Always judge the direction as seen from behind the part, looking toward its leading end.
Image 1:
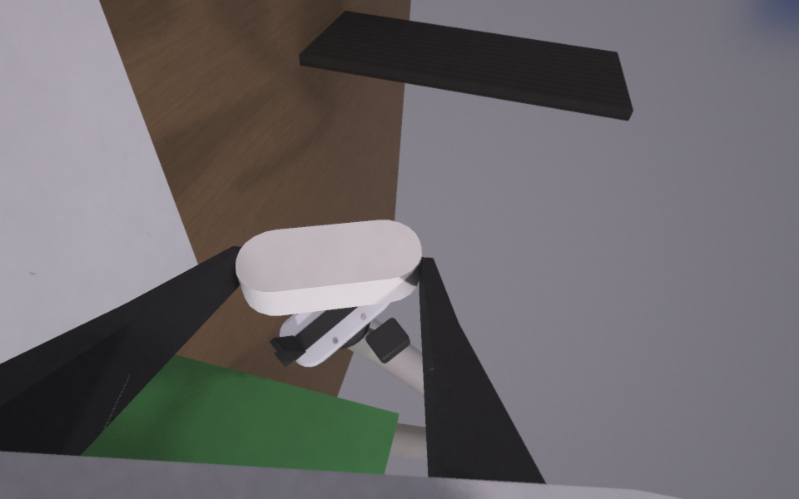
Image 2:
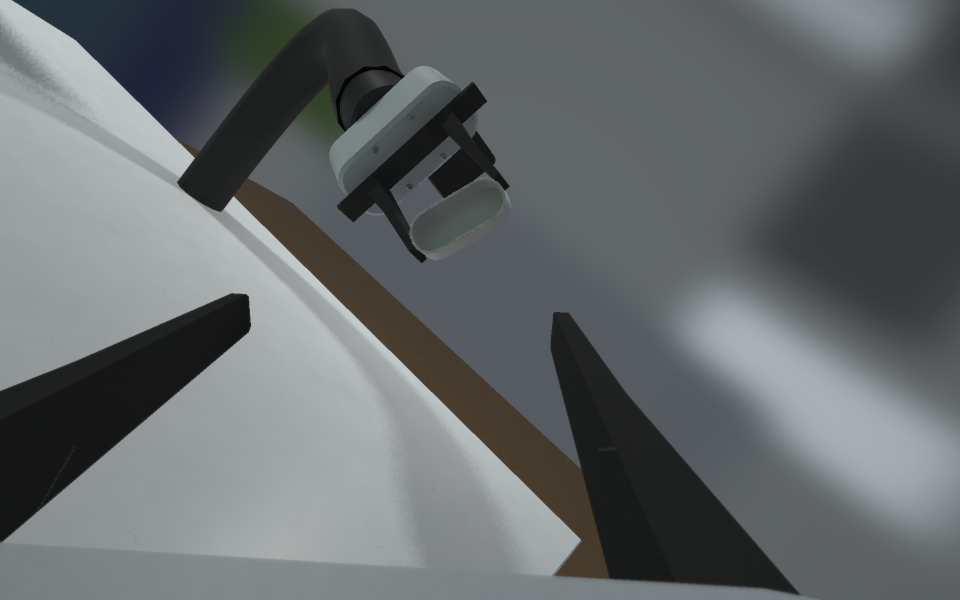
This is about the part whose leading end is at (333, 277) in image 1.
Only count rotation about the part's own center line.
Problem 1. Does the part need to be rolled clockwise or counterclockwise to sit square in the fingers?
Clockwise
